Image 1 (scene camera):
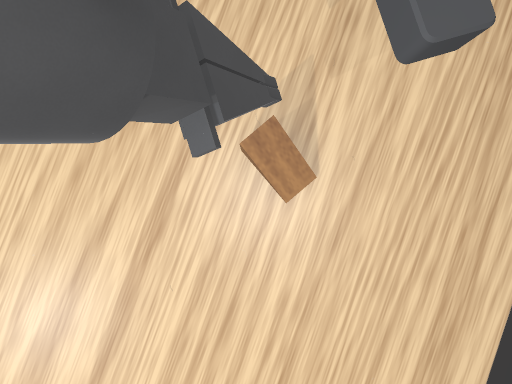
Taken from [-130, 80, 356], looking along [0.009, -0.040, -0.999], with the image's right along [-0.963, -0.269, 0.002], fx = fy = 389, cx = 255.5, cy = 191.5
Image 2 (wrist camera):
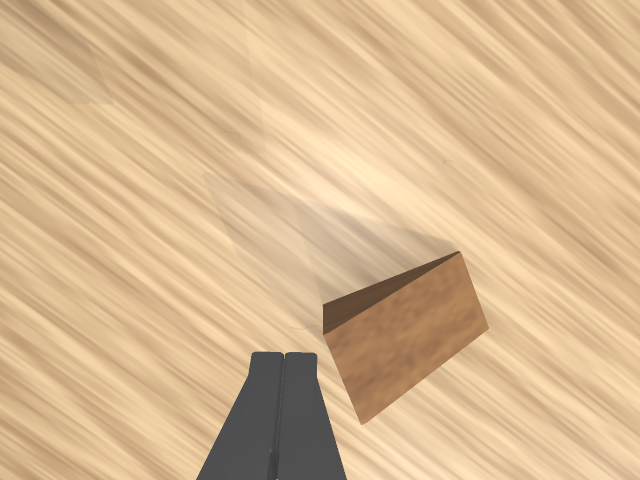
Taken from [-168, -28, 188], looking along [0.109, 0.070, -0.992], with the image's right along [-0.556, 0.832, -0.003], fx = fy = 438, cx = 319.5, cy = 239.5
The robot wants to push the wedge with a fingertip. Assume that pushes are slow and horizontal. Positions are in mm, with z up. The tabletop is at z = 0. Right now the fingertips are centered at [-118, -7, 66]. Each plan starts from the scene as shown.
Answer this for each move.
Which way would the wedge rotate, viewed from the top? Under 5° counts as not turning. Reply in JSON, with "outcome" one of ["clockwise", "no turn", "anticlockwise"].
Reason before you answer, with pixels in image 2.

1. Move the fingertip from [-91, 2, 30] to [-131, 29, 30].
Center of mass: [390, 333]
Path: [272, 396] to [391, 350]
The line of the push goes through the center of mass.
That leaves almost no lever to turn it.
Answer: {"outcome": "no turn"}

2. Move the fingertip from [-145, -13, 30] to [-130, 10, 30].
Center of mass: [390, 333]
Path: [319, 257] to [347, 325]
Looking along the push, its line passes 14 mm right of the center of mass.
Pushing on the right turns it counterclockwise.
Answer: {"outcome": "anticlockwise"}
